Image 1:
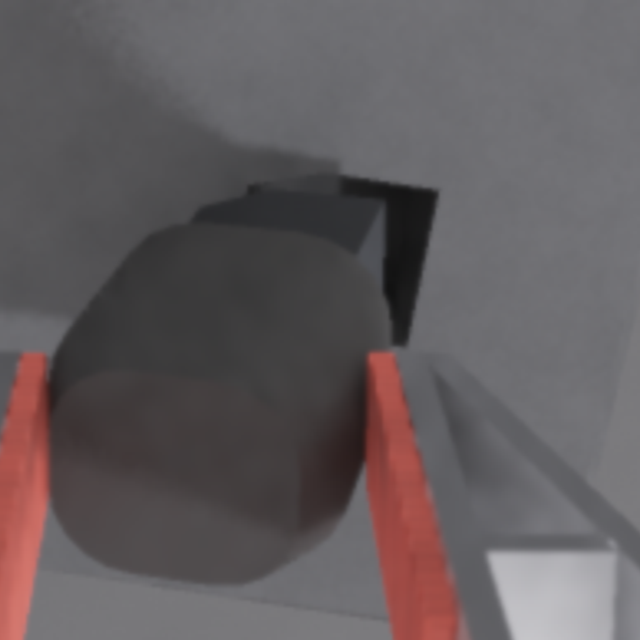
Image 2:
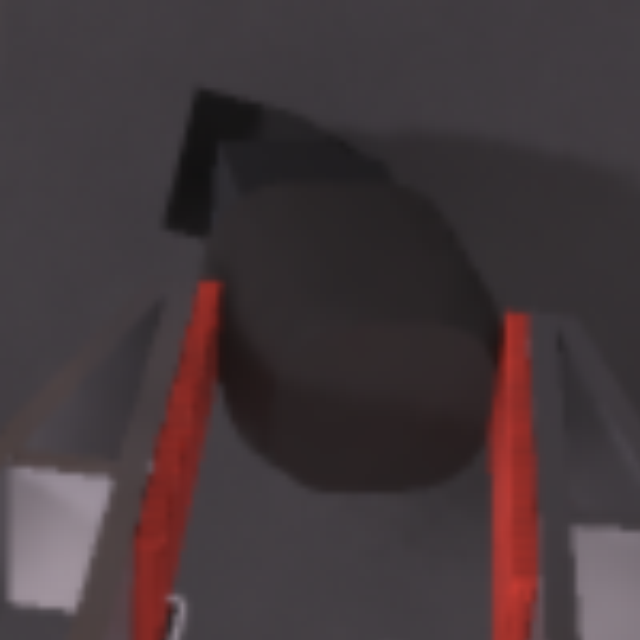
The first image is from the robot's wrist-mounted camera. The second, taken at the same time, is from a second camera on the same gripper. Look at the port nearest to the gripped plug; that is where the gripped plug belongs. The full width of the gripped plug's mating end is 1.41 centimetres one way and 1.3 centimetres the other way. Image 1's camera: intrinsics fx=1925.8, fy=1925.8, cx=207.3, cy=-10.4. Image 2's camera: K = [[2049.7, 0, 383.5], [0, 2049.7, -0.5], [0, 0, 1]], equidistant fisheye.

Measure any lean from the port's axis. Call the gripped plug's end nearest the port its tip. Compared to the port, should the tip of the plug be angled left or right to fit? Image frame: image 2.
Right.
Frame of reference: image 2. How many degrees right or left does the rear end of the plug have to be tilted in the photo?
14° left.
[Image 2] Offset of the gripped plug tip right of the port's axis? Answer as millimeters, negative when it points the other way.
3.3
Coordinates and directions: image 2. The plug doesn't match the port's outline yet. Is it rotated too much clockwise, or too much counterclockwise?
It's rotated too much counterclockwise.
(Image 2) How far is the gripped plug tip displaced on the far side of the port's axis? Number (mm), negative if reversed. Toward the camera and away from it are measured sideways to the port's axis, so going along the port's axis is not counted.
0.3
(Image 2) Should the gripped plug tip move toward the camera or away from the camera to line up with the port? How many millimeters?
0.3 mm toward
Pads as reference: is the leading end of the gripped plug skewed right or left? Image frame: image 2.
left
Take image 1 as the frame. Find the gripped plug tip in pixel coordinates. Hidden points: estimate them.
(291, 270)
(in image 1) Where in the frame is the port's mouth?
(330, 255)
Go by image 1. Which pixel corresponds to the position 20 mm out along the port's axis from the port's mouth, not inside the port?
(345, 371)
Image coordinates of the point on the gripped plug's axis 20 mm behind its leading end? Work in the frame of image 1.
(226, 383)
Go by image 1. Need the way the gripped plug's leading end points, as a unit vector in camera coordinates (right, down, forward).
[0.26, -0.24, 0.94]
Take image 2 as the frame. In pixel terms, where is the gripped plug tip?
(296, 210)
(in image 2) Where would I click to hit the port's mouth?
(262, 180)
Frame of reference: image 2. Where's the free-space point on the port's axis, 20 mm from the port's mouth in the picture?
(241, 280)
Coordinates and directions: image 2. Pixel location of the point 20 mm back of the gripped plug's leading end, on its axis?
(345, 321)
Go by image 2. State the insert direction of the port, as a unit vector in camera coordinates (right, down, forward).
[0.03, -0.30, 0.95]
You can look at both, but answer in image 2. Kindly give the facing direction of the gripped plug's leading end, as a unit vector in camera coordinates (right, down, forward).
[-0.22, -0.32, 0.92]
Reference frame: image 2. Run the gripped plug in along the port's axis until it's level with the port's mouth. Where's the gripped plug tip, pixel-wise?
(299, 190)
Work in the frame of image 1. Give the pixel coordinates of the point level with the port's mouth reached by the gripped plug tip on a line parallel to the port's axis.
(289, 248)
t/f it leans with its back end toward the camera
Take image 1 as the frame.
true
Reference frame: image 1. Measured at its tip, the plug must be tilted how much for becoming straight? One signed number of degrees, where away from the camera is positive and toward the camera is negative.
-2°
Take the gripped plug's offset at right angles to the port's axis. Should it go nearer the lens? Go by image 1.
No
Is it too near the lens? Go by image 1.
Yes
